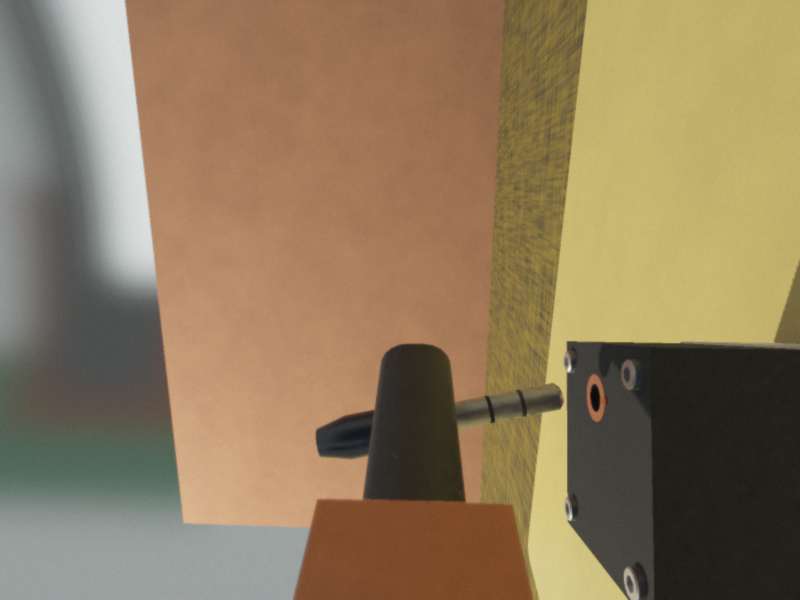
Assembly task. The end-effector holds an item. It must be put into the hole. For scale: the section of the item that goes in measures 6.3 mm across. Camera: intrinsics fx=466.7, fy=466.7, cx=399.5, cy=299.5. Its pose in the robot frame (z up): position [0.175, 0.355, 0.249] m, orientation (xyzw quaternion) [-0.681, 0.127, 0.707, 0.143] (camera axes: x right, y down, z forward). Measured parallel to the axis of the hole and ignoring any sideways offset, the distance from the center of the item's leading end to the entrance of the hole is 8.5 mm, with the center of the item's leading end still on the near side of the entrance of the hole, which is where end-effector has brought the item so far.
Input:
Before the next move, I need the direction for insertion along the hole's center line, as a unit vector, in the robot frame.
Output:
[0.00, 0.00, -1.00]
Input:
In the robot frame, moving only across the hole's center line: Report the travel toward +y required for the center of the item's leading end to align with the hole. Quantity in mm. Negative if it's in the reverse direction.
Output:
-0.2
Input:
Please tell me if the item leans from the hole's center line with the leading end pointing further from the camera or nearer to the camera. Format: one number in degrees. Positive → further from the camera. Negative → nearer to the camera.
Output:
0.1
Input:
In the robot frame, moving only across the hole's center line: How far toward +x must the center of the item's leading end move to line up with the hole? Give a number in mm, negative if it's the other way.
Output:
-1.2
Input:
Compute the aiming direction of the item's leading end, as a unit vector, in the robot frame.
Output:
[0.04, 0.21, -0.98]
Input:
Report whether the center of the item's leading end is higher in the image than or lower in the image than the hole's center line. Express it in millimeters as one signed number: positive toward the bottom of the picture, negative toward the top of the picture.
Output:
-0.4
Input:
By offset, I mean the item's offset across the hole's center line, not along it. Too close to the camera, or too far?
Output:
Too close.
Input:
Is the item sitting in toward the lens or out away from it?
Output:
in
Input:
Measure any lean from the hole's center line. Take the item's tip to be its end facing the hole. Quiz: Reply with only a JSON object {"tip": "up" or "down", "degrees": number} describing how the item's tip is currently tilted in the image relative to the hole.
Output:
{"tip": "up", "degrees": 12.2}
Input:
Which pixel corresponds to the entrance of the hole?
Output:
(595, 397)
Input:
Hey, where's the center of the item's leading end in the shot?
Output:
(560, 395)
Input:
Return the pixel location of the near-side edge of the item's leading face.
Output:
(563, 395)
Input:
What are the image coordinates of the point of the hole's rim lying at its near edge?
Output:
(600, 397)
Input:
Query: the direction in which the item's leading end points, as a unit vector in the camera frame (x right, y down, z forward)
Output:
[0.98, -0.19, 0.00]
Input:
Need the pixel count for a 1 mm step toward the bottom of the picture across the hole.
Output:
4.3
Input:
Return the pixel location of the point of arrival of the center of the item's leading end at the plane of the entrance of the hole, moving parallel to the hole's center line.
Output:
(597, 396)
